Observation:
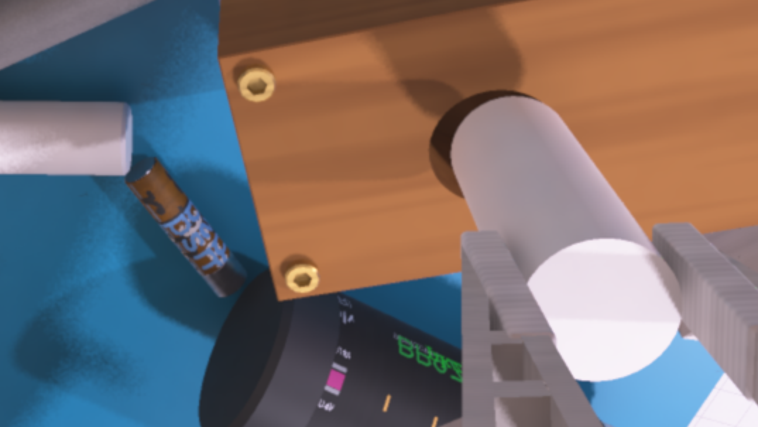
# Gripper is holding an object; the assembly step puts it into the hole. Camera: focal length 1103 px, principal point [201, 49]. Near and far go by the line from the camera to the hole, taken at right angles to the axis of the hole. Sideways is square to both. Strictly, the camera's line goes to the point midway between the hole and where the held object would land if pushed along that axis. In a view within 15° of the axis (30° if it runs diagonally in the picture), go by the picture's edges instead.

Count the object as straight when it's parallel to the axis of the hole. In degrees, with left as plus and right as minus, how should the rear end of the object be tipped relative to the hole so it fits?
+3°

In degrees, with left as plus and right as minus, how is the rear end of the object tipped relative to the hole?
-3°
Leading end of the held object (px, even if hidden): [509, 149]
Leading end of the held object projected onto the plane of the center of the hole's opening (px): [497, 120]

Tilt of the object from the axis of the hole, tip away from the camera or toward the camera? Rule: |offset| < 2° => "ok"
Away
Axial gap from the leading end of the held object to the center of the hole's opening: 9.4 mm
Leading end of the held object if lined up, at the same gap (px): [506, 178]
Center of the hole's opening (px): [495, 148]

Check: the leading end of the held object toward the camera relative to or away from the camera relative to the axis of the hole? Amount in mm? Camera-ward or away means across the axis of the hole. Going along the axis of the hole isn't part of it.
Toward, 5.0 mm

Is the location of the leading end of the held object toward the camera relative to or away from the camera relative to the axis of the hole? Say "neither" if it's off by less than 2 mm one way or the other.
Toward

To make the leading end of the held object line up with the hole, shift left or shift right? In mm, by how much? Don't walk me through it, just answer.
Left, 2.0 mm

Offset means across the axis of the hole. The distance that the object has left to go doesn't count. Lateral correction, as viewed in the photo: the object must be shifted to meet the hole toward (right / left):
Left
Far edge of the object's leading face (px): [527, 194]
